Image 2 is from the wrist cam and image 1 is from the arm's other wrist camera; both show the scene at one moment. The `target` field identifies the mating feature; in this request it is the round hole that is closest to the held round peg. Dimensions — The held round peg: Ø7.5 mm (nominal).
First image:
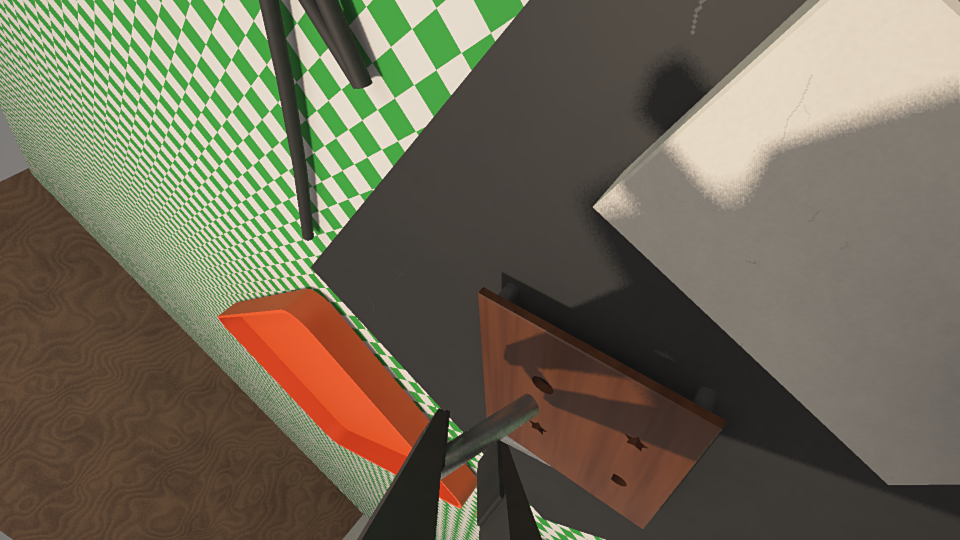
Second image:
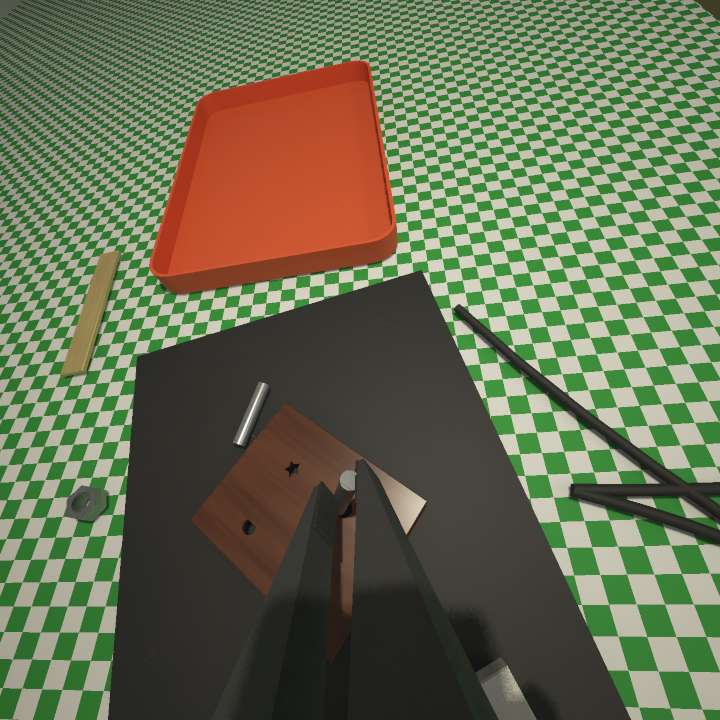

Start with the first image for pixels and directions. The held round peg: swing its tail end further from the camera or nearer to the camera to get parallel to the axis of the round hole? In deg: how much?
7 degrees further
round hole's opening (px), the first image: (542, 385)
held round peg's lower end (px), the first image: (531, 404)
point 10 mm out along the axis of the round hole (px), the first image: (525, 408)
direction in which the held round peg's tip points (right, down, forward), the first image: [0.79, -0.34, 0.50]
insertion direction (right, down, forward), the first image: [0.60, -0.62, 0.51]
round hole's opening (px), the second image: (343, 508)
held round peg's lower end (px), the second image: (338, 506)
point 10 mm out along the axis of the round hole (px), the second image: (339, 505)
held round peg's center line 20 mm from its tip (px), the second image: (344, 493)
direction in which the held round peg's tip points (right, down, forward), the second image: [-0.16, 0.59, 0.80]
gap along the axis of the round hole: 7.3 mm
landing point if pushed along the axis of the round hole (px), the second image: (341, 508)
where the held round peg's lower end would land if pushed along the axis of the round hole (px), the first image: (543, 387)
